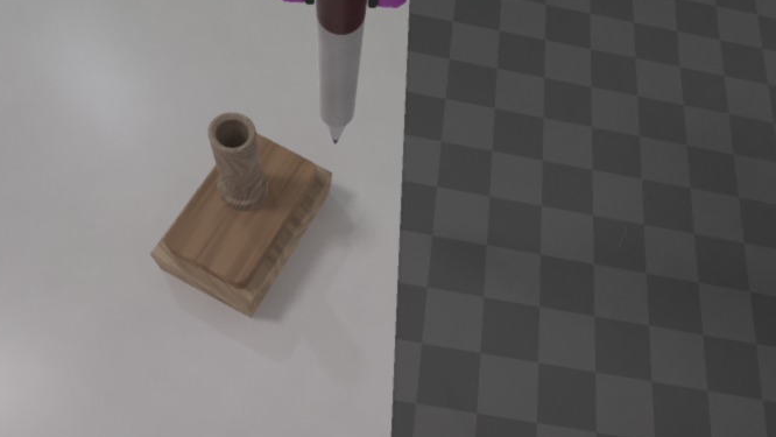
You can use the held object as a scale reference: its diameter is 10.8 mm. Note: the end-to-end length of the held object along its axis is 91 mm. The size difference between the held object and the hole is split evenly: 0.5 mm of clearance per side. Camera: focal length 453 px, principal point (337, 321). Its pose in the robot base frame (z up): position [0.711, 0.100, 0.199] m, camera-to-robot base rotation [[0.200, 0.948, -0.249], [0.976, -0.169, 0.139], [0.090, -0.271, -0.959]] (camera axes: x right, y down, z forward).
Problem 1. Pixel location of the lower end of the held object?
(335, 142)
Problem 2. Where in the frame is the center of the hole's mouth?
(231, 131)
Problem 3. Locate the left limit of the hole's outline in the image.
(214, 131)
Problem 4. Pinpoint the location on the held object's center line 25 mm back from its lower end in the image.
(337, 104)
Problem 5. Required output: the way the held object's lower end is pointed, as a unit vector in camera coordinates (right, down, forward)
[-0.02, 0.06, 1.00]
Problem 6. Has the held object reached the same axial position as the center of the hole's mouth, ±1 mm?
yes
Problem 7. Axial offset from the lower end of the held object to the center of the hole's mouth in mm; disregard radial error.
0.3 mm
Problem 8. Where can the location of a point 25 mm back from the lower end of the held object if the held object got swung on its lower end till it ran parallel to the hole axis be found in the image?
(342, 88)
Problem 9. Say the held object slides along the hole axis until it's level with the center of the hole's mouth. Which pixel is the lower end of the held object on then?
(335, 142)
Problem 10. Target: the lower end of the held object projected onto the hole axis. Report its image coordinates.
(231, 130)
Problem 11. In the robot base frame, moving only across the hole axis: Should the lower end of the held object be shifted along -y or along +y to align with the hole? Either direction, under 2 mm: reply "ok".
-y
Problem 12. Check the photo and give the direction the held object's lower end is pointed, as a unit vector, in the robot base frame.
[-0.19, 0.11, -0.98]
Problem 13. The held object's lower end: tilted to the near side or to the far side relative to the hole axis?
far side
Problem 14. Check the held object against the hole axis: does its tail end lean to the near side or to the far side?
near side
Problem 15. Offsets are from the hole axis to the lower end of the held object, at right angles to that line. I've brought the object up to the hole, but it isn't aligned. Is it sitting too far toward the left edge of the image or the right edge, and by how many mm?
The right edge, 36.1 mm
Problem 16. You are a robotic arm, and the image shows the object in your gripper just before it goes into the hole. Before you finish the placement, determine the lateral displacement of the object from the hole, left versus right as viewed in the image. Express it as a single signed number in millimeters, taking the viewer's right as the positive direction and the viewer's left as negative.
+36.1 mm
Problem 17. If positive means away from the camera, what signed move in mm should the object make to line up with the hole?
+4.5 mm
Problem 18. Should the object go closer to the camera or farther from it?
Farther
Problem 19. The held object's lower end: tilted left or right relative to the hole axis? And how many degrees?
right, 4 degrees
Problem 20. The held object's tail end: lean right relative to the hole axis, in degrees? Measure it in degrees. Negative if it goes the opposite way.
-4
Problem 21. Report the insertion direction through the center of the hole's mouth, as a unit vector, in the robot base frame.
[0.00, 0.00, -1.00]
